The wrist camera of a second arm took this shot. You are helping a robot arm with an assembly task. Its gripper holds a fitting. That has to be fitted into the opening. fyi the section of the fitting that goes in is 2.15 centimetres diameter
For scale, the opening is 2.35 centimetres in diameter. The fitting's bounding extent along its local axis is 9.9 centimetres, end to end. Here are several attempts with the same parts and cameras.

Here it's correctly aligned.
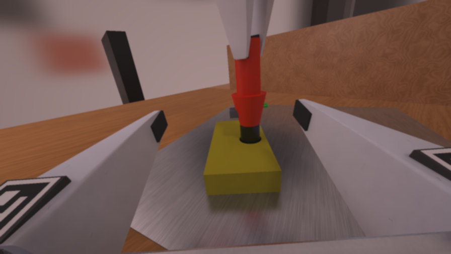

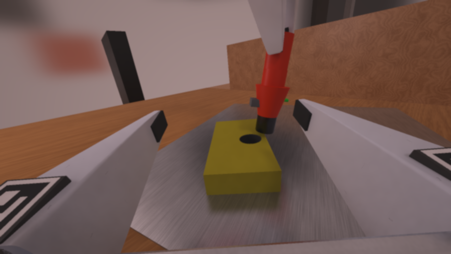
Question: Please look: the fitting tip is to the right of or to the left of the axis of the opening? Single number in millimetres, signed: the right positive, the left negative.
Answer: 16.0
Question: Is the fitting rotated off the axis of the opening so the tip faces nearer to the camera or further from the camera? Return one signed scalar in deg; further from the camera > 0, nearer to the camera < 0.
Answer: -4
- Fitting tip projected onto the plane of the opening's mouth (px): (264, 134)
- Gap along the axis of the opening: 4.9 mm

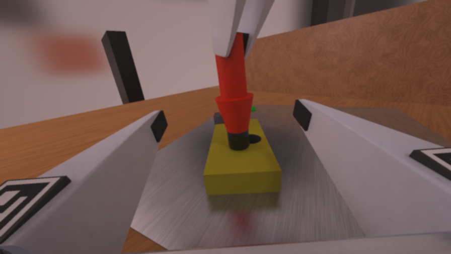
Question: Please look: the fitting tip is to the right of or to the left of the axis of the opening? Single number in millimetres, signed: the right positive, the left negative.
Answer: -12.1
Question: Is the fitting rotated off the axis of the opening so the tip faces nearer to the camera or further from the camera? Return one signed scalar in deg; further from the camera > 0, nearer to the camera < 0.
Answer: 1
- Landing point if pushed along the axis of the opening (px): (239, 147)
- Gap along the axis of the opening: 2.1 mm

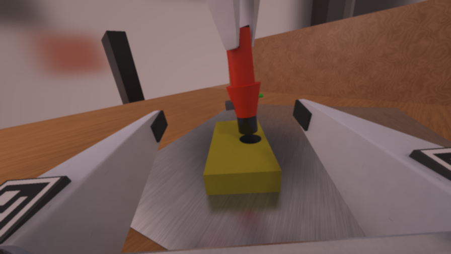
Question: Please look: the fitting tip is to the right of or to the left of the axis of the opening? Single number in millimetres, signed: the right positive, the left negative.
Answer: -1.8
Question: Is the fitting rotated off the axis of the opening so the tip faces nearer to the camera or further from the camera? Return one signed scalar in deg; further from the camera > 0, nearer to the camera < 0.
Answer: -2
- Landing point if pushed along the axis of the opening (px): (248, 138)
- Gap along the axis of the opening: 9.0 mm

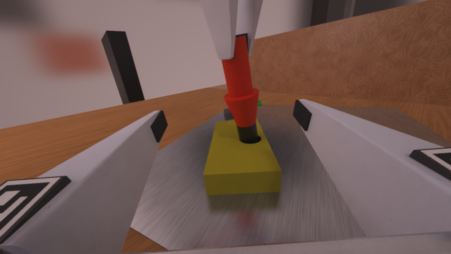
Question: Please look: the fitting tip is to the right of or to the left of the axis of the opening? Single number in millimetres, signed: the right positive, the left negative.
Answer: -1.9
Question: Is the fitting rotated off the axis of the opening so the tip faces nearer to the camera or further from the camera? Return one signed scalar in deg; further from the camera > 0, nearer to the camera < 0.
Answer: 8
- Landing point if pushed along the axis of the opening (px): (248, 138)
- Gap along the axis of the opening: 2.1 mm

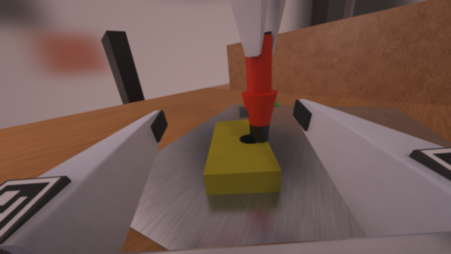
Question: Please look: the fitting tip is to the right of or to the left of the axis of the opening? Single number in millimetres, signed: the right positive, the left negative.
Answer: 10.3
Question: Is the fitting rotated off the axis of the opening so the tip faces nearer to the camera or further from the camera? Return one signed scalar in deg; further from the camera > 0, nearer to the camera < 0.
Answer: 0
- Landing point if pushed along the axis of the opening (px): (259, 139)
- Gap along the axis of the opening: 1.0 mm

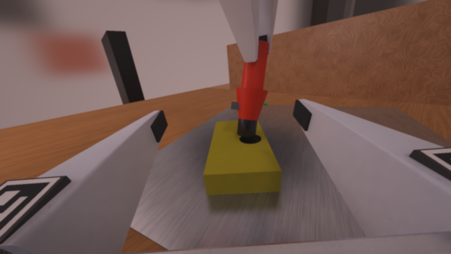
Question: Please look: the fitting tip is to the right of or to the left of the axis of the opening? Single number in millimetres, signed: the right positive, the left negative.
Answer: -4.7
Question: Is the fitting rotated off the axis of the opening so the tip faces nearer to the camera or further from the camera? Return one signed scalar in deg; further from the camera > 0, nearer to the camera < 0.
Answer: -15
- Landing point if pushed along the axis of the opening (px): (246, 137)
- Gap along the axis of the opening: 3.2 mm

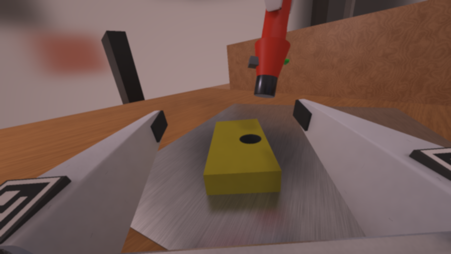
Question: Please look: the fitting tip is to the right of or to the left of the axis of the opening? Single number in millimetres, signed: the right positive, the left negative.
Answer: 15.3
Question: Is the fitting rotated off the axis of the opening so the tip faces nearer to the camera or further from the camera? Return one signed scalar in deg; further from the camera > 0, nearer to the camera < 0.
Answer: -21
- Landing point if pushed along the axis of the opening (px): (264, 136)
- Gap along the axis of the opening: 45.9 mm
